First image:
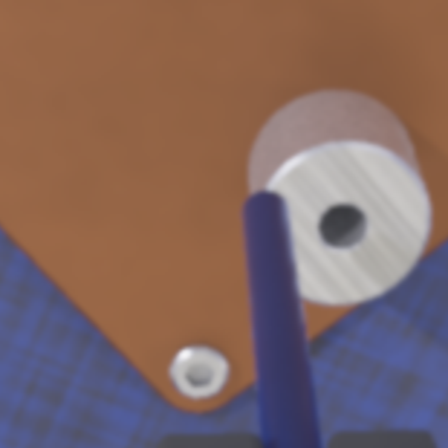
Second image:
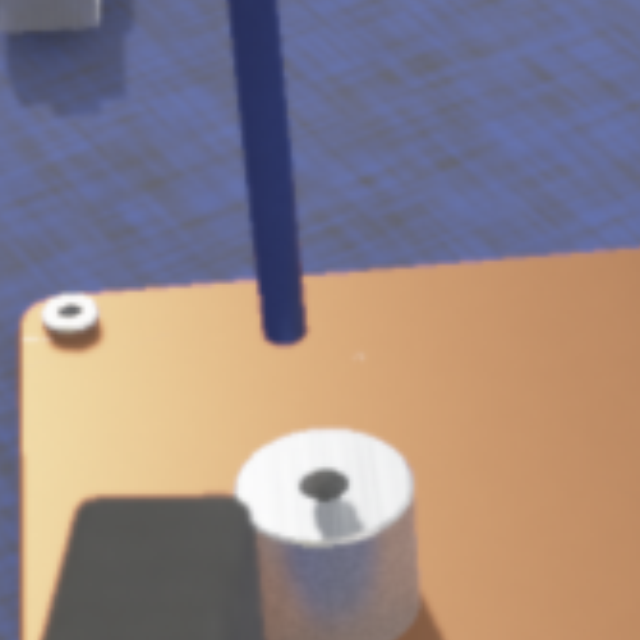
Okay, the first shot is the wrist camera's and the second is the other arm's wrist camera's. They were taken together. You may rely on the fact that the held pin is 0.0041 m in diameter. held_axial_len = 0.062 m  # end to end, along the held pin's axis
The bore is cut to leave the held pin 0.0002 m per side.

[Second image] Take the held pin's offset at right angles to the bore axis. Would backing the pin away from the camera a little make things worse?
Yes
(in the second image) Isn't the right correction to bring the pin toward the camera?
Yes
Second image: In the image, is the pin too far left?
Yes
